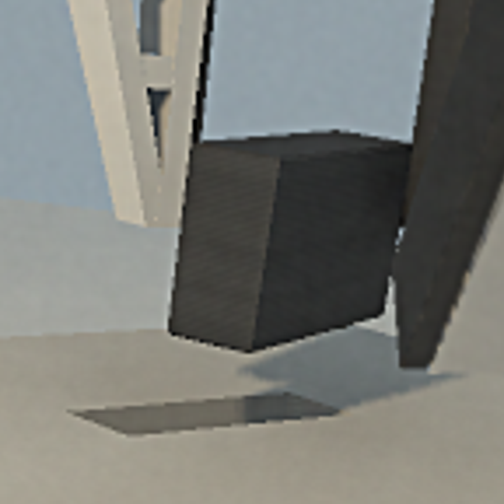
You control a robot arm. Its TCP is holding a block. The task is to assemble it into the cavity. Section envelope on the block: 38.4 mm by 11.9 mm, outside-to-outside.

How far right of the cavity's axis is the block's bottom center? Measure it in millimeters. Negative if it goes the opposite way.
7
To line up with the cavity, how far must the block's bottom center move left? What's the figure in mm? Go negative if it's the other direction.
7
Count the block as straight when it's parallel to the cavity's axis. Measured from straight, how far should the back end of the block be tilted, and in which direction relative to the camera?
1.8°, away from the camera
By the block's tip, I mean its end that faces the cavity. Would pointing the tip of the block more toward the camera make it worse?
No
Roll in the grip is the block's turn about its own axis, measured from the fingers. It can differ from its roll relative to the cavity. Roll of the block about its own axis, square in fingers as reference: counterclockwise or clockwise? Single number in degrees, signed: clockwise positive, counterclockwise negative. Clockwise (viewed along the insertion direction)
-29.0
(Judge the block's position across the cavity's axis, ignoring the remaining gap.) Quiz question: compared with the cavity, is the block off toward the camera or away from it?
Away from it
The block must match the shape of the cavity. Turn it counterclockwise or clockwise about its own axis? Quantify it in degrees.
Clockwise, 18.8°
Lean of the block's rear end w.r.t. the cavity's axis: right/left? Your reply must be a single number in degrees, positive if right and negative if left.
1.0
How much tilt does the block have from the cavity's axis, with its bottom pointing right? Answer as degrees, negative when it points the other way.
-1.0
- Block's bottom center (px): (280, 325)
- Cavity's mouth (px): (214, 412)
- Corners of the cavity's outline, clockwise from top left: (66, 412), (288, 392), (353, 413), (129, 436)
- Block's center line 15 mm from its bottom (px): (300, 203)
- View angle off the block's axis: 78.9°
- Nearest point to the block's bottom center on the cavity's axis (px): (225, 328)
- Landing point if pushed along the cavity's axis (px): (269, 407)
